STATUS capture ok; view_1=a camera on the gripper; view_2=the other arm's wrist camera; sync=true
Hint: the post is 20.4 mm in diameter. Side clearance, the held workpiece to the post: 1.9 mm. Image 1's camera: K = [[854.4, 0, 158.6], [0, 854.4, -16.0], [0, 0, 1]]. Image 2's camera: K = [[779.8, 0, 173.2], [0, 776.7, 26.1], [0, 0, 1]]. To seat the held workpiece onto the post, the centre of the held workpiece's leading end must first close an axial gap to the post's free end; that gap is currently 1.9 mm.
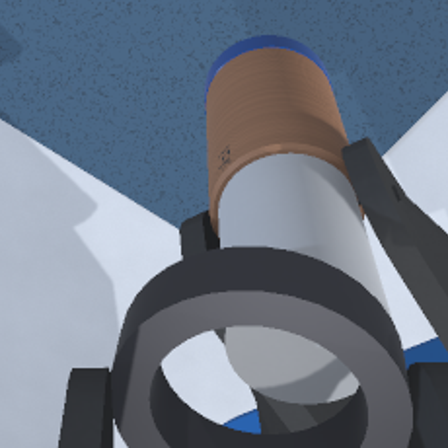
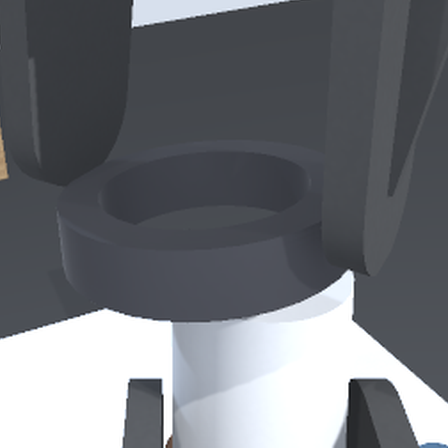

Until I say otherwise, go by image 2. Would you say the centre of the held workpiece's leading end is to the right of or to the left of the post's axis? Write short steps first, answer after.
Leading end at x=209, y=246, post at x=262, y=271
Gap along the axis ≈ 1.9 mm
Pushed straight on, it lands at x=209, y=261
Its miss has a component of 52.8 px to the left
Scale that way ≈ 8.74 px/mm
Offset = 52.8 / 8.74 = 6.0 mm
So: left

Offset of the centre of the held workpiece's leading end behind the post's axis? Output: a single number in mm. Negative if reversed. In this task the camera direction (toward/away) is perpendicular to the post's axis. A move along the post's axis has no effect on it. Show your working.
Image 2: leading end at x=209, y=246, post at x=262, y=271
Image 1: leading end at x=259, y=359, post at x=309, y=341
Let g be the gap along the axis, d the offset away from image 2's camera, and s the offset to the right in image 2
s ≈ -6.0 mm
In image 2 it looks 2.4 mm out along the axis: 0.87 g + 0.49 d + 0.02 s = 2.4
In image 1 it looks 1.3 mm out along the axis: 0.71 g - 0.68 d - 0.17 s = 1.3
Solving: g = 2.0 mm, d = 1.6 mm
So: 1.6

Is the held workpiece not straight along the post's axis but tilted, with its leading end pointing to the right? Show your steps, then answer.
Leading end at x=209, y=246
10 mm back along its center line: x=202, y=164
If it were straight, that would be at x=210, y=165
The difference has a component of 8.5 px to the left
At about 8.82 px/mm, that's 8.5 / 8.82 = 1.0 mm
Its tail end leans asin(1.0 / 10) = 6° that way, so its leading end points to the right
So: yes
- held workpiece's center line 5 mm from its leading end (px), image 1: x=257, y=393
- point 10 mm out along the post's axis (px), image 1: x=321, y=410
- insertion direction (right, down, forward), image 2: [0.00, 0.98, 0.21]
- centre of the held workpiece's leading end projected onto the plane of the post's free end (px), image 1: x=257, y=346
